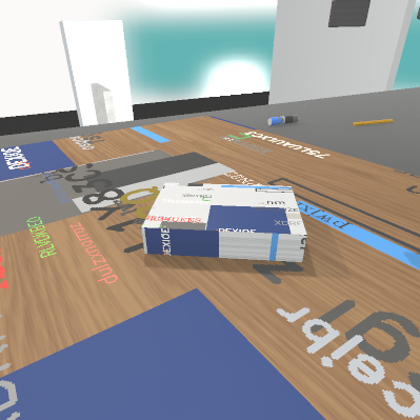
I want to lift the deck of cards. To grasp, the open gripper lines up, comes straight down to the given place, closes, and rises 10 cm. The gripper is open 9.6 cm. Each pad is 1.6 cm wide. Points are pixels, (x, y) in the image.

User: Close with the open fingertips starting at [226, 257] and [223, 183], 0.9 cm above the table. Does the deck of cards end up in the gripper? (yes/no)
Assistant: yes
